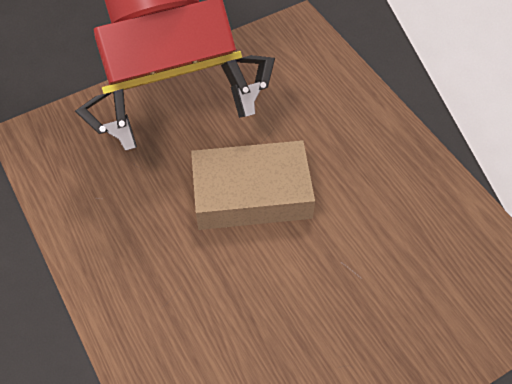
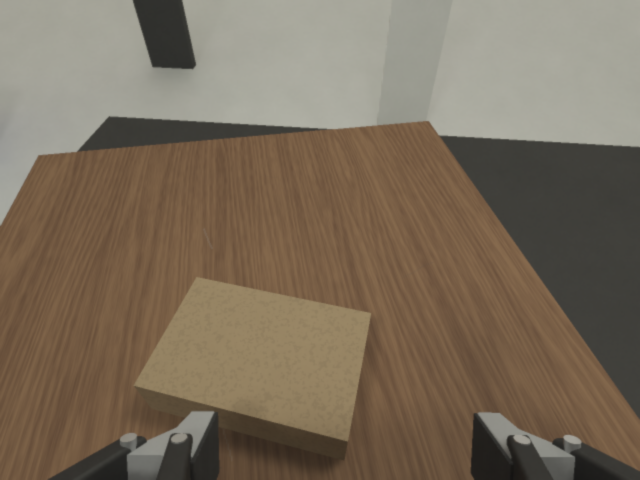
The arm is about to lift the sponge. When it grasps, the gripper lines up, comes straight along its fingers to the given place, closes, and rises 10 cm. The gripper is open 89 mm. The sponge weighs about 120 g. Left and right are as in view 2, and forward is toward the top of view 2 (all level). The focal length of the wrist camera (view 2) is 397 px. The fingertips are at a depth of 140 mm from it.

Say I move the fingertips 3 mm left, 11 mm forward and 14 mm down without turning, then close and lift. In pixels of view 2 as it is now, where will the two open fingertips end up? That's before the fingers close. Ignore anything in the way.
[221, 424] and [446, 425]

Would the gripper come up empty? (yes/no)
yes

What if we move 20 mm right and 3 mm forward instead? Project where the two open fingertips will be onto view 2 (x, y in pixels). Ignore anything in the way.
[275, 433] and [524, 435]

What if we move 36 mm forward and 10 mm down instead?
[237, 359] and [442, 360]

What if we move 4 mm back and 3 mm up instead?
[214, 451] and [475, 452]

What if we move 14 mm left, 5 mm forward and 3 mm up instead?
[178, 425] and [430, 426]
